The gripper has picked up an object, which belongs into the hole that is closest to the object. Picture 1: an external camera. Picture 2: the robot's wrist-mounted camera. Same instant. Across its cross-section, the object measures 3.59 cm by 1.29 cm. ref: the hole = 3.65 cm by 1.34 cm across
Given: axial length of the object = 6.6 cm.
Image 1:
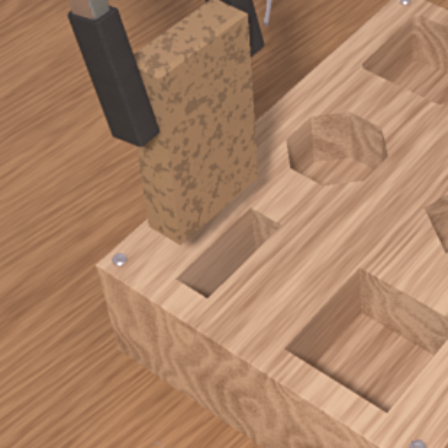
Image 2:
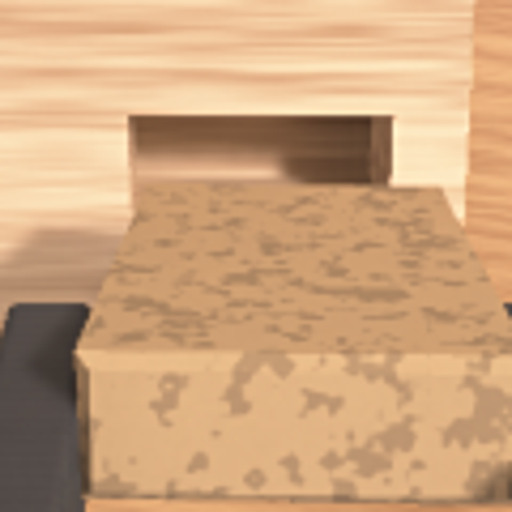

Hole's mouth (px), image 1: [229, 251]
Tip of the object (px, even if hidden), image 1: [204, 204]
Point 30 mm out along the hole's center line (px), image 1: [220, 188]
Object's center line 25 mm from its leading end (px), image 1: [198, 144]
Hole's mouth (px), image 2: [260, 162]
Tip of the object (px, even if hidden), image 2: [292, 233]
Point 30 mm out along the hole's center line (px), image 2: [273, 210]
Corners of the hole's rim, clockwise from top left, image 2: [128, 114], [393, 114], [390, 209], [129, 210]
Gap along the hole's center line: 22.3 mm
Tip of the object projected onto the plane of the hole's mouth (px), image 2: [280, 196]
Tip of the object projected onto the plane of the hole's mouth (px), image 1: [212, 250]
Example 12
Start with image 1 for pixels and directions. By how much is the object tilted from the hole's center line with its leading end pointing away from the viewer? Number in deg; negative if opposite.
-3
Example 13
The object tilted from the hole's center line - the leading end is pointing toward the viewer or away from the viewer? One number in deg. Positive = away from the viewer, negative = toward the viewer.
-3
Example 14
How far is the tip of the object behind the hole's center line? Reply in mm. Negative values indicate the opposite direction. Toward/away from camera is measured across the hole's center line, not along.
1.6
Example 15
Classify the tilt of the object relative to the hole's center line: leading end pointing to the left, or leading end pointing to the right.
Left
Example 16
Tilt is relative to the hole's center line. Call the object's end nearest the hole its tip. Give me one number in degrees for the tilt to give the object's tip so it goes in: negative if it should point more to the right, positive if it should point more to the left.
-2°
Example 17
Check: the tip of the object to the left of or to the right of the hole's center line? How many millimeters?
Left, 5.3 mm
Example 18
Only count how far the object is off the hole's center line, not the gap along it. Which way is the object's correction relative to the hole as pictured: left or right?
Right
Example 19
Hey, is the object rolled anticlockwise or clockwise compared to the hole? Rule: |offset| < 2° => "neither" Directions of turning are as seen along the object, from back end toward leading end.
neither
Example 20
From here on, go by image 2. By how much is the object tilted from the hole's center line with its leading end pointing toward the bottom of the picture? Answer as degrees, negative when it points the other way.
0
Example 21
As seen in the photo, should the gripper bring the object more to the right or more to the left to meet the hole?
It should bring it more to the left.
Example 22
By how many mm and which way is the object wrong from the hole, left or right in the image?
2.8 mm right
